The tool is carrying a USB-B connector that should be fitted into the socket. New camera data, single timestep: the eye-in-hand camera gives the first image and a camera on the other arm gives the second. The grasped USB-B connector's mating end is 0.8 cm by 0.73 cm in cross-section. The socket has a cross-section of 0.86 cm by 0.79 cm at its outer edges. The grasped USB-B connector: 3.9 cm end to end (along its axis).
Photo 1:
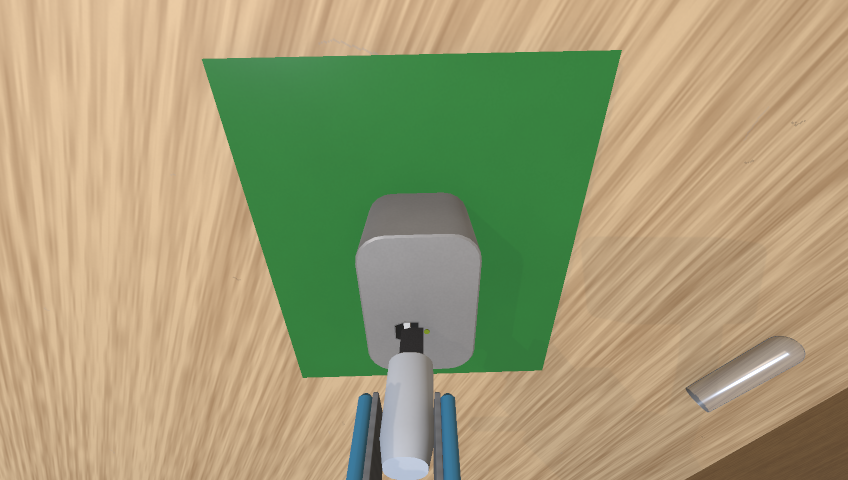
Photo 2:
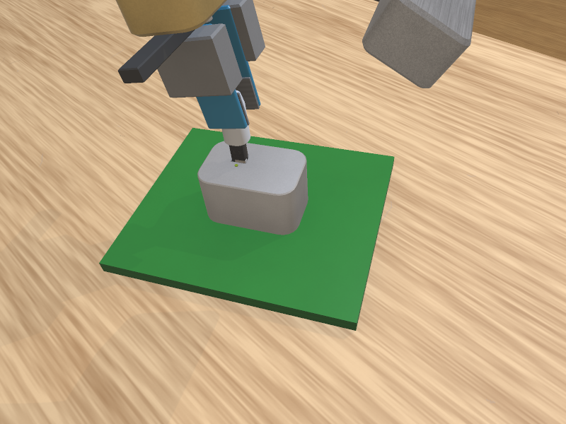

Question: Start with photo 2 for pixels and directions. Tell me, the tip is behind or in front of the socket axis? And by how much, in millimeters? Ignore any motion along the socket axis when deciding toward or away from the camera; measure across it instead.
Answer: In front, 2.4 mm

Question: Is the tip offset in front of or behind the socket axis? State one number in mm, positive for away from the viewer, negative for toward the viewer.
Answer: -2.4

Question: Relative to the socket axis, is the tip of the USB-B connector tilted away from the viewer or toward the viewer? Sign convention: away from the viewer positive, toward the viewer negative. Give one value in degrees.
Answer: -3

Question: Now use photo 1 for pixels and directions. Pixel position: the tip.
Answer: (412, 335)

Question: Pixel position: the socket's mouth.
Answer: (407, 331)

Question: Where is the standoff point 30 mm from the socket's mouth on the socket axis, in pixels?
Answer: (404, 416)

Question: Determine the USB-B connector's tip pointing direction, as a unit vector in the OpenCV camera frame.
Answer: [0.01, -0.53, 0.85]

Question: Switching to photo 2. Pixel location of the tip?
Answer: (240, 156)

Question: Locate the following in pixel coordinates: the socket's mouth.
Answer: (240, 157)

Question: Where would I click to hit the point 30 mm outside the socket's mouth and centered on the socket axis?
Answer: (233, 114)

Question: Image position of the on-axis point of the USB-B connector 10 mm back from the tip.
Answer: (238, 142)

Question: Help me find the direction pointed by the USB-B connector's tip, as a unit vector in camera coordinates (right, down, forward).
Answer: [0.09, 0.71, 0.70]

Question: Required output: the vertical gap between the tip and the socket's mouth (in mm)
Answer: 3.0 mm

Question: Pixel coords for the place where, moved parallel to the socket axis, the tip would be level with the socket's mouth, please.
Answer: (241, 160)

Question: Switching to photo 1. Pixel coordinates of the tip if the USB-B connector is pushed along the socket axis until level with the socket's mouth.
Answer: (412, 328)

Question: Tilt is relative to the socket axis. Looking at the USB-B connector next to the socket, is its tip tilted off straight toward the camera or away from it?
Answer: Its tip is tilted off toward the camera.

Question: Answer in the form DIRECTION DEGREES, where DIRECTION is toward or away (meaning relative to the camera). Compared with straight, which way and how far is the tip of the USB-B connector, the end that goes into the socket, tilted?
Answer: toward 2
